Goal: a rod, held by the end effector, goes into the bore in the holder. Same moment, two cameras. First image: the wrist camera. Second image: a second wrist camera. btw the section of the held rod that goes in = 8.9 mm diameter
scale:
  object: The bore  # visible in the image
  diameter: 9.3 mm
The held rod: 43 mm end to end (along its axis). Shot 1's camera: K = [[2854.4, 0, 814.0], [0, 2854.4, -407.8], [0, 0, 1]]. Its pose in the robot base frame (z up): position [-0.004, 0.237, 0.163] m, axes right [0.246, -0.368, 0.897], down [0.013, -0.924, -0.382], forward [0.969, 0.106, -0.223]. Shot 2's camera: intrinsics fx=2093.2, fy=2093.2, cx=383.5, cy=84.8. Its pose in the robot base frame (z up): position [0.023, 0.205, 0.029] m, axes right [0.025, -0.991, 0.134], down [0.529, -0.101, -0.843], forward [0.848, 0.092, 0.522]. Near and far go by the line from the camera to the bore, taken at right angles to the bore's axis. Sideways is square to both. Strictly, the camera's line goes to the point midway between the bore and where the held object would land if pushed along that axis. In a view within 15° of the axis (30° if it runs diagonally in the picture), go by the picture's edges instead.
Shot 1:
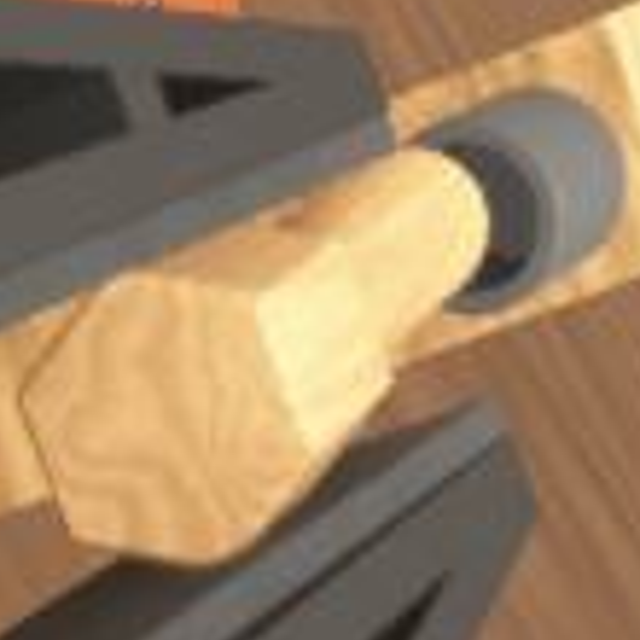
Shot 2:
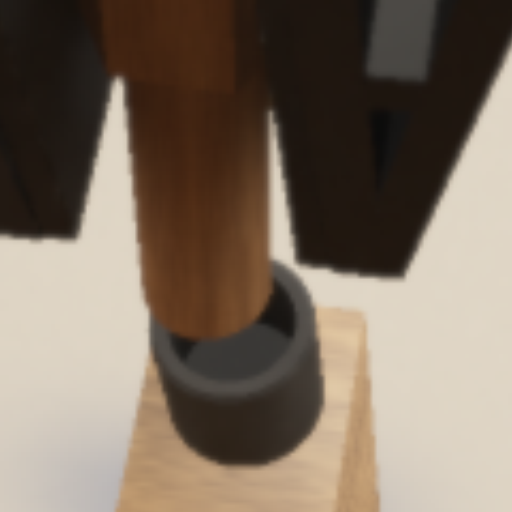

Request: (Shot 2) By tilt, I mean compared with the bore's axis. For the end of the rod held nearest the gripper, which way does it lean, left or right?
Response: right

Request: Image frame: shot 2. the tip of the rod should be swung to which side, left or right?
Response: right

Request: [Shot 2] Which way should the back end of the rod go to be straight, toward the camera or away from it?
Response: Toward the camera, by 5.2°.

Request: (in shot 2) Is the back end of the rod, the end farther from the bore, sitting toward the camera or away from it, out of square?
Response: Away from it

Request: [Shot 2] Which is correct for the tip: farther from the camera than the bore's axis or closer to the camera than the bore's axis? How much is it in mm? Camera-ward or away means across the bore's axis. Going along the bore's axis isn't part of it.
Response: 0.1 mm closer

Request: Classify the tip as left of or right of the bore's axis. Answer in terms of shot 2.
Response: left

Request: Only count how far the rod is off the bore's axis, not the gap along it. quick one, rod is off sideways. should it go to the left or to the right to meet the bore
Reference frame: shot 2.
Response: to the right
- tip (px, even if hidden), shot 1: [416, 221]
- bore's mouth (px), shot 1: [467, 217]
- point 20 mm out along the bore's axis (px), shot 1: [332, 291]
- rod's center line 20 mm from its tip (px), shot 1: [316, 301]
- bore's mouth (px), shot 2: [231, 322]
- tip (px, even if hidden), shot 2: [206, 290]
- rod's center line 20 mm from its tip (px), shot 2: [198, 116]
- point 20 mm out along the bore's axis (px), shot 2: [204, 186]
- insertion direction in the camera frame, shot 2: [0.03, 0.53, 0.85]
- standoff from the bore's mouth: 5.9 mm
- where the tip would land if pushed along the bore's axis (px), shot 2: [214, 327]
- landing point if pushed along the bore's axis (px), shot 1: [453, 202]

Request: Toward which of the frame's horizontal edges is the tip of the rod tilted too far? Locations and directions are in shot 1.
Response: Toward the top edge

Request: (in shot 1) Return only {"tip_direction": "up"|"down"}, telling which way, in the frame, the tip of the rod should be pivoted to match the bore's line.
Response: {"tip_direction": "down"}
